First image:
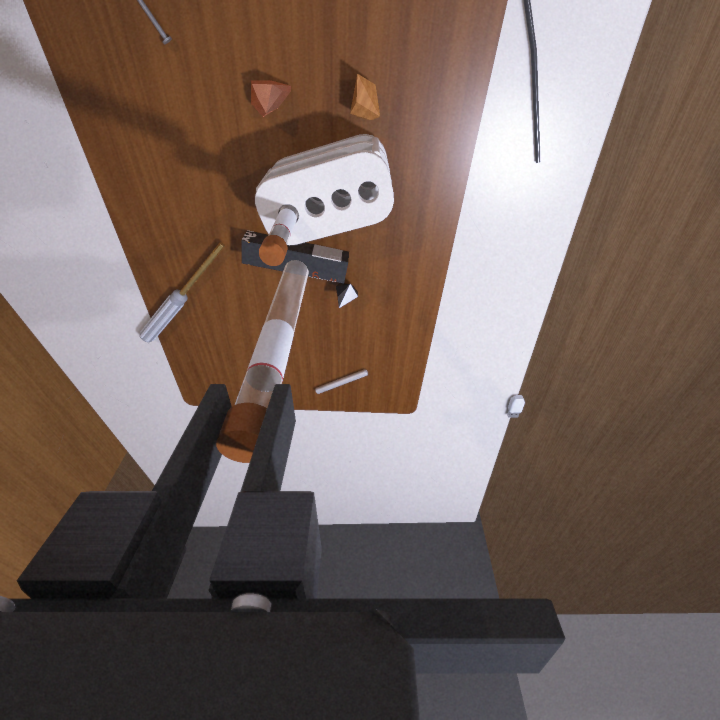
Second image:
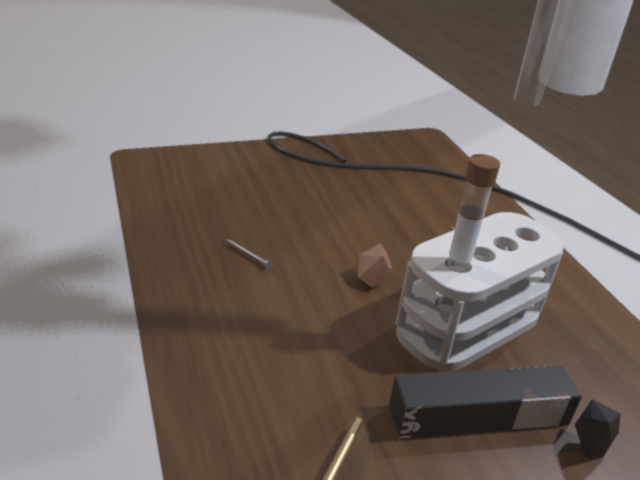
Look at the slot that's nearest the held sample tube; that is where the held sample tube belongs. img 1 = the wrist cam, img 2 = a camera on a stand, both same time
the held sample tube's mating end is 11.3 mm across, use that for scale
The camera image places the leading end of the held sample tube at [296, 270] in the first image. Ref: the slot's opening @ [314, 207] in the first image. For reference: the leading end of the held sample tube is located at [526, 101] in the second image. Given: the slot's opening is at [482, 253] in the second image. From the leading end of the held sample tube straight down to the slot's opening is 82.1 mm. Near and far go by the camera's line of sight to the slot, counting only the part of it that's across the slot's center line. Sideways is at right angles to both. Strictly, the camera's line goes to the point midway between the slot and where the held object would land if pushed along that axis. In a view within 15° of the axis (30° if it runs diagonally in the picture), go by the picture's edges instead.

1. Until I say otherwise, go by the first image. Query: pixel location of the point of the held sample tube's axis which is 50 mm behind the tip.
[278, 330]
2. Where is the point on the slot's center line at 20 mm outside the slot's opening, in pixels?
[310, 219]
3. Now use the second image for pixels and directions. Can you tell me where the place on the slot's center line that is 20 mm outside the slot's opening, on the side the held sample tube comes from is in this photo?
[492, 220]
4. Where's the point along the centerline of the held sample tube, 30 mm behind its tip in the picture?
[545, 31]
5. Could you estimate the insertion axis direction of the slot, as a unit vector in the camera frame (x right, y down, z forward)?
[-0.09, 0.82, 0.57]
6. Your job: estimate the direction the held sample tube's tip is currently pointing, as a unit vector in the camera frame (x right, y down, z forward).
[-0.08, 0.84, 0.53]
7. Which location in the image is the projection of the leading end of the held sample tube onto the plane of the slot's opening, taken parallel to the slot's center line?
[483, 254]
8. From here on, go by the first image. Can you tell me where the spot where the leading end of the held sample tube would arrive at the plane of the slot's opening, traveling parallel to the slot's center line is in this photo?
[314, 208]
